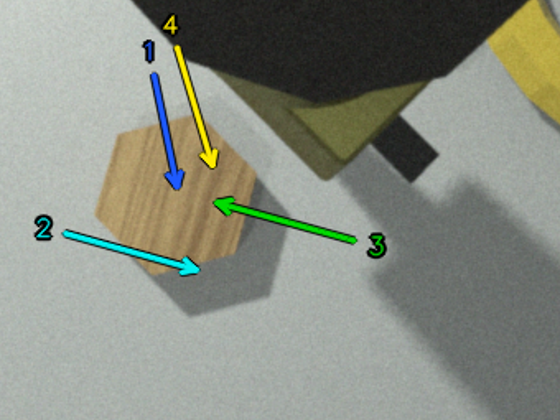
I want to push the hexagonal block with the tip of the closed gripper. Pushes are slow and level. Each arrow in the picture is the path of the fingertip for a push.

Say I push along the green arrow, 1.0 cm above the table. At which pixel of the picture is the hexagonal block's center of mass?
(178, 195)

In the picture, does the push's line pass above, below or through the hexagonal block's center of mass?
Through it

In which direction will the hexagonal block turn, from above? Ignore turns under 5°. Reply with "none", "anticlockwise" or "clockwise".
none
